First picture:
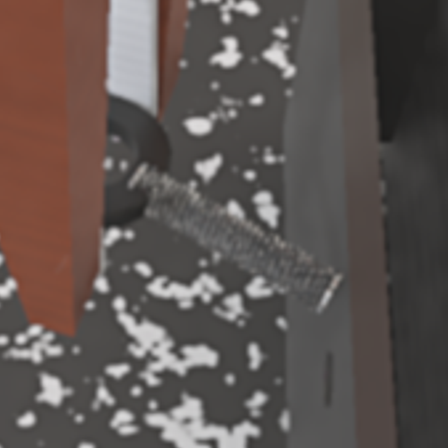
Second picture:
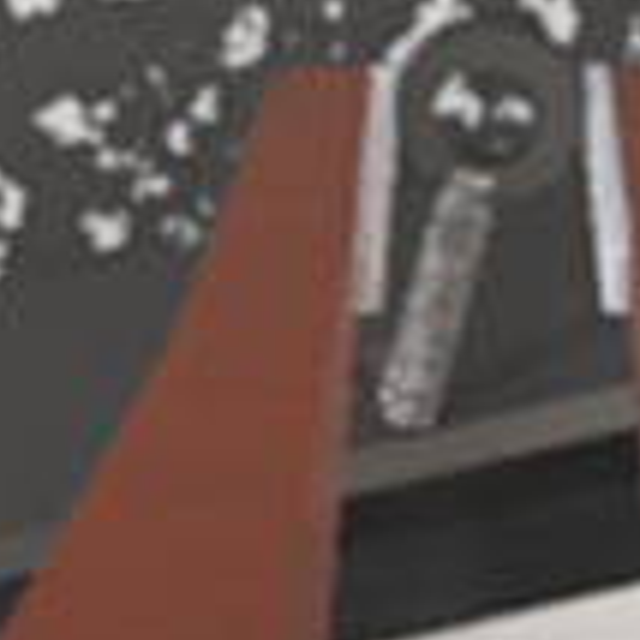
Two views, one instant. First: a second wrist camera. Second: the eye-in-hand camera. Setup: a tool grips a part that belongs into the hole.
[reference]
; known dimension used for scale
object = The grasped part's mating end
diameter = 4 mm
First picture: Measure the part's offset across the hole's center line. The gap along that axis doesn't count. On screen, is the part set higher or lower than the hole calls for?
higher
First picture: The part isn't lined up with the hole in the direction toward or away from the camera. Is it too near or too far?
Too near
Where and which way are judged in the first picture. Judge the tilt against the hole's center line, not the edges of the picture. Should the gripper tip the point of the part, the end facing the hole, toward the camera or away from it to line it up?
Away from it
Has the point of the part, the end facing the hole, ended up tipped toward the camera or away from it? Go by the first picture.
Toward the camera
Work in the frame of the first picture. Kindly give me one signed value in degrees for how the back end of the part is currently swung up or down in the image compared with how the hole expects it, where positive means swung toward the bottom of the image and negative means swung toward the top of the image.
-28°
